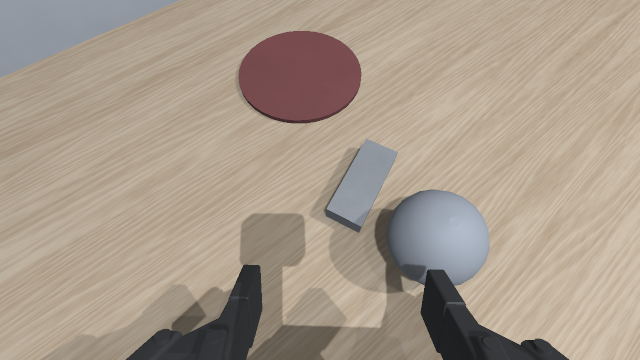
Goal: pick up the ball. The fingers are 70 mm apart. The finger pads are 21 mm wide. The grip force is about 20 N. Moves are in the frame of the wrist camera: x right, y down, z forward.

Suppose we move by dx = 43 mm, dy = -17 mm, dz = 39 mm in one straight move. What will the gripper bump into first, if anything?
The ball

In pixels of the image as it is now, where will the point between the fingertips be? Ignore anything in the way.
[412, 233]

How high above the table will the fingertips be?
22 mm
